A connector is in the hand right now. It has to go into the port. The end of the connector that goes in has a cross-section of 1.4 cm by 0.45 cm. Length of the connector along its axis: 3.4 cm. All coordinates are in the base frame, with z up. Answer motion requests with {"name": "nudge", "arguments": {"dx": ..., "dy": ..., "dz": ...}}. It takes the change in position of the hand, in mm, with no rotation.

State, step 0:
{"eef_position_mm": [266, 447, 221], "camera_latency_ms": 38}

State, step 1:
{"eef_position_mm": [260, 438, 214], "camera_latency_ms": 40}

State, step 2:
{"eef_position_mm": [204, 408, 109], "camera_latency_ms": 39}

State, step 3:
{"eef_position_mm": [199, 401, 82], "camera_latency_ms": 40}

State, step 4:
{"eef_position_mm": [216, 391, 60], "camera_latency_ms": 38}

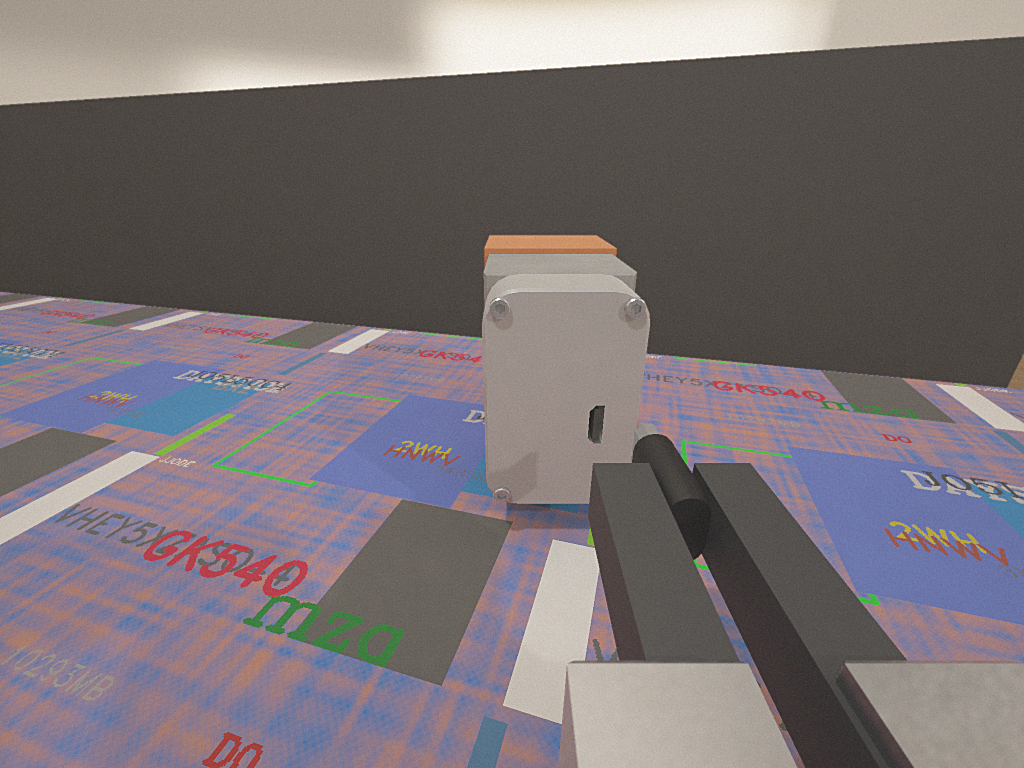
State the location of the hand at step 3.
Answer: [199, 401, 82]

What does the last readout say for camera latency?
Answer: 38 ms

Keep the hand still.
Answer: {"name": "nudge", "arguments": {"dx": 0, "dy": 0, "dz": 0}}
